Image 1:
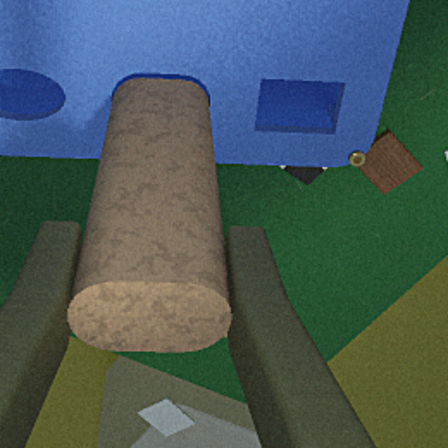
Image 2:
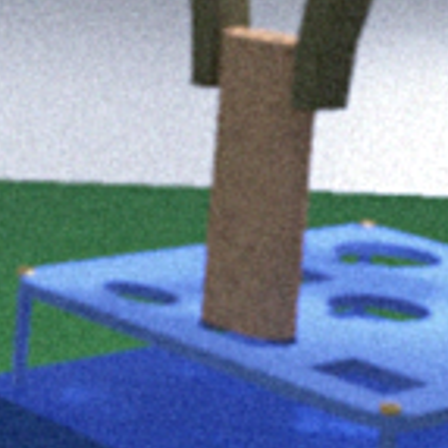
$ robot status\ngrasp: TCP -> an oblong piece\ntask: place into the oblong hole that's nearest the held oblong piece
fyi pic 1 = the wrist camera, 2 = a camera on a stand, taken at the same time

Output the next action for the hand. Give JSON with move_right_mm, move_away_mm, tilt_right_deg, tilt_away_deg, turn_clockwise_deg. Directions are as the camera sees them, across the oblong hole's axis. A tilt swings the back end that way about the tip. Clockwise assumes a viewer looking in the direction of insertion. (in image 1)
{"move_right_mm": 0.0, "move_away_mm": -0.2, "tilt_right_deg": 0, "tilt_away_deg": 0, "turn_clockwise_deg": 0}
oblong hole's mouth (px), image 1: (161, 101)
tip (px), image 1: (160, 105)
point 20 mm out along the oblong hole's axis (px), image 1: (159, 130)
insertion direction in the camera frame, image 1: [-0.04, -0.46, 0.89]
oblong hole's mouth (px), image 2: (247, 331)
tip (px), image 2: (247, 324)
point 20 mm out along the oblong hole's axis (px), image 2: (253, 270)
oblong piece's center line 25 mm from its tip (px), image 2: (254, 248)
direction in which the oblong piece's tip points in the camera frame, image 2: [-0.08, 0.99, 0.11]
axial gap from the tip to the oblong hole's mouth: 0.2 cm
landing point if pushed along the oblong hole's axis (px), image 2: (247, 331)
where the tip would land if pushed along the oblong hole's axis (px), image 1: (161, 101)
